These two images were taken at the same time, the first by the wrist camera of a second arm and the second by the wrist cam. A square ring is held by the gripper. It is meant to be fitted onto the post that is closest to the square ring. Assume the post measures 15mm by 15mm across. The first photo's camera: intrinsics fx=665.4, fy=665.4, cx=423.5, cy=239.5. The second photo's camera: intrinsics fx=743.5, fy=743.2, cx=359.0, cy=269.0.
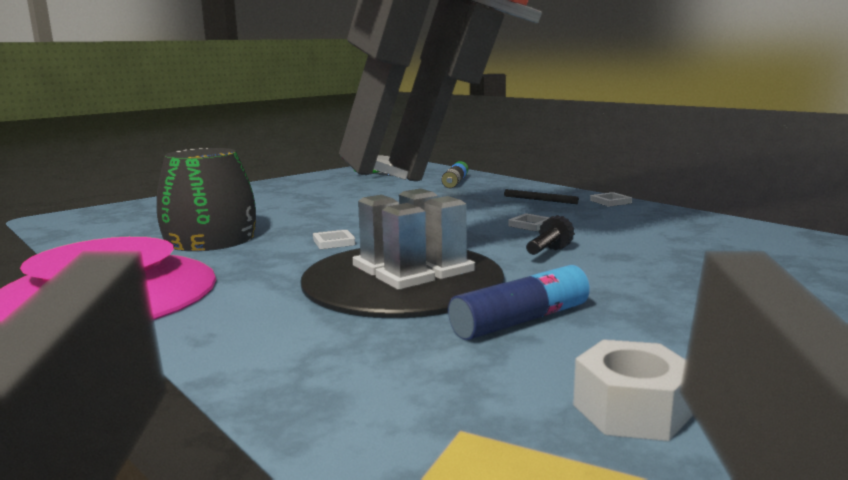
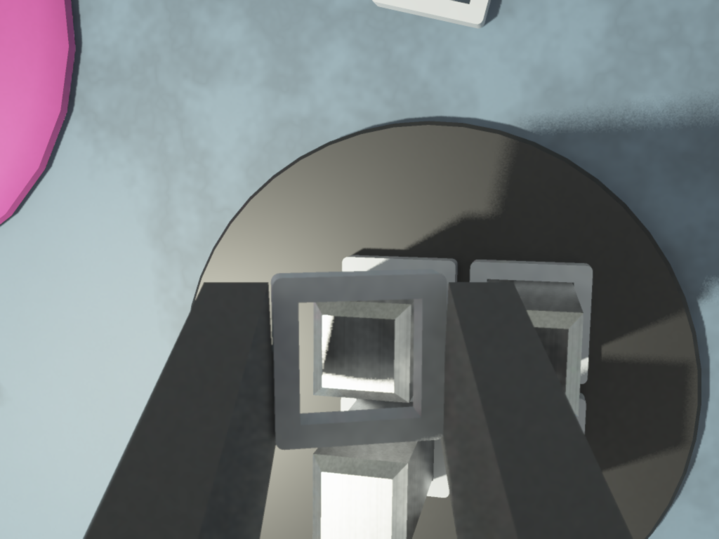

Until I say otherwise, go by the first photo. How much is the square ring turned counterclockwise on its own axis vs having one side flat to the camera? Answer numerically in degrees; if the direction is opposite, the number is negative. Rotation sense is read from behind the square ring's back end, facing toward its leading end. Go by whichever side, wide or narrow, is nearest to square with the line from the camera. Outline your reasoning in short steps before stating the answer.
Across its leading end, its midline runs from (360, 164) to (395, 176)
Square to the camera, that would run from (357, 163) to (398, 177)
So it's rolled about 32° counterclockwise
=> 32
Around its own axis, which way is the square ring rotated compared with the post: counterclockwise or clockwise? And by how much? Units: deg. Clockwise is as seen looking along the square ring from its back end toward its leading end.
counterclockwise, 1 degree
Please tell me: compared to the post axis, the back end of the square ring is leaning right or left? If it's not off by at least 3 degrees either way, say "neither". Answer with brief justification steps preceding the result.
Leading end at (378, 170)
10 mm back along its center line: (384, 152)
If it were straight, that would be at (377, 151)
The difference has a component of 6.9 px right
At about 1.98 px/mm, that's 6.9 / 1.98 = 3.5 mm
Its back end leans asin(3.5 / 10) = 20° that way, so its leading end points left
=> right
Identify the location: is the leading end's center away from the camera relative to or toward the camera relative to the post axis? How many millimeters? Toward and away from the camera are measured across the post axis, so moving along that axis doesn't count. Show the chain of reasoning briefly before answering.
The first photo: leading end at (378, 170), post at (377, 197)
The second photo: leading end at (355, 352), post at (358, 353)
Let g be the gap along the axis, d the offset away from the first photo's camera, and s the offset to the right in the first photo
s ≈ 0.8 mm
In the first photo it looks 13.6 mm out along the axis: 0.98 g + 0.22 d = 13.6
In the second photo it looks 0.1 mm out along the axis: 0.32 g - 0.92 d - 0.23 s = 0.1
Solving: g = 12.9 mm, d = 4.2 mm
=> away, 4.2 mm
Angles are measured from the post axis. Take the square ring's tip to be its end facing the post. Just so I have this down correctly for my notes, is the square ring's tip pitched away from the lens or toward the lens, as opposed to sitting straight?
Toward
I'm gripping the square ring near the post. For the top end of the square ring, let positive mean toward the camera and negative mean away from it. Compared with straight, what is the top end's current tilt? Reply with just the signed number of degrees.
-11
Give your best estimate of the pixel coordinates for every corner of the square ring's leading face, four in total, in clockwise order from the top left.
(350, 161), (371, 168), (406, 180), (384, 173)
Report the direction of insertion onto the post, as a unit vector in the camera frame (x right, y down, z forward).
[0.02, 0.96, 0.28]
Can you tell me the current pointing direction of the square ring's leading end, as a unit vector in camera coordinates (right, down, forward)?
[-0.32, 0.95, 0.07]
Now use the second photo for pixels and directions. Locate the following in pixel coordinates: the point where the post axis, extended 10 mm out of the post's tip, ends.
(341, 370)
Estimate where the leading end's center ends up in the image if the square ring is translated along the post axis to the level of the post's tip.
(376, 333)
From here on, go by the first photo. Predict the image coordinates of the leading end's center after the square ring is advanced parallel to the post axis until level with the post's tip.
(379, 195)
